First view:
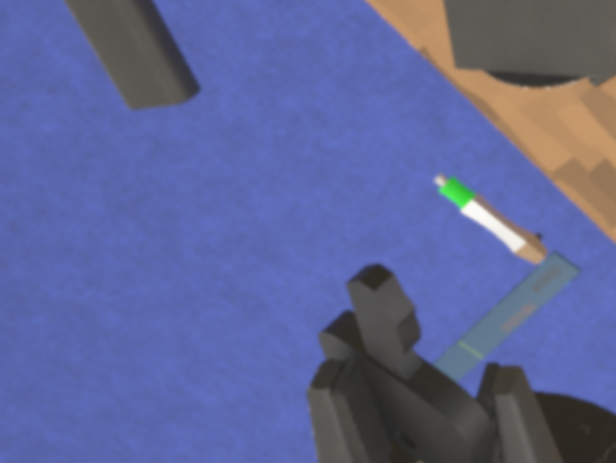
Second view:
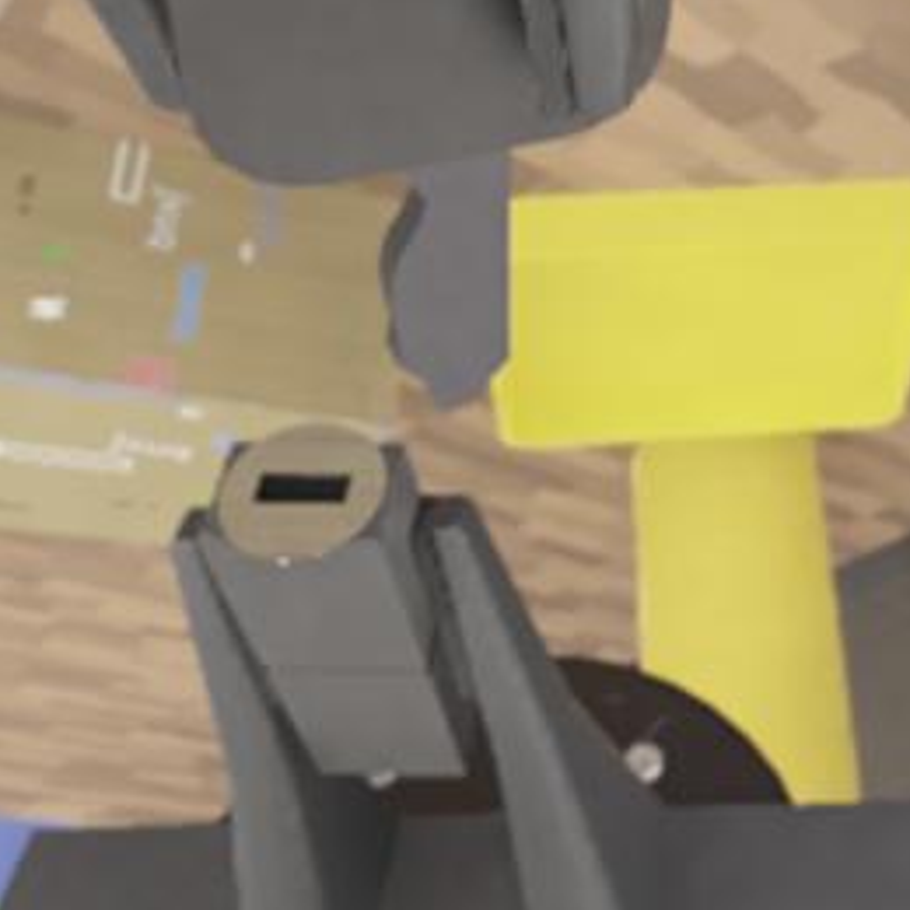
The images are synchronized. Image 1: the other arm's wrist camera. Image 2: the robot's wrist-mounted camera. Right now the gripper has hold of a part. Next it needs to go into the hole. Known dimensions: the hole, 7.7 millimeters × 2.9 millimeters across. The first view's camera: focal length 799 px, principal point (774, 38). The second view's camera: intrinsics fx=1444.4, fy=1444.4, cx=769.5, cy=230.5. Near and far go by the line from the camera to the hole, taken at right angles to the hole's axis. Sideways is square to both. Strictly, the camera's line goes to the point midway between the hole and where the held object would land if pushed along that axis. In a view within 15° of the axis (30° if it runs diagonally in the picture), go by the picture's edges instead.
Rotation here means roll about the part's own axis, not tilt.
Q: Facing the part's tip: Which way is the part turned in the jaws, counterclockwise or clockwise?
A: Clockwise
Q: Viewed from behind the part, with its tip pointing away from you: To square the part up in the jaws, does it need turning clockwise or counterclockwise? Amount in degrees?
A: 29 degrees clockwise
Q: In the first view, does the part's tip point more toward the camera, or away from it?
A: Toward
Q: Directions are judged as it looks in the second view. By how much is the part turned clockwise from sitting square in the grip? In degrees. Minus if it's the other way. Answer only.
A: -29
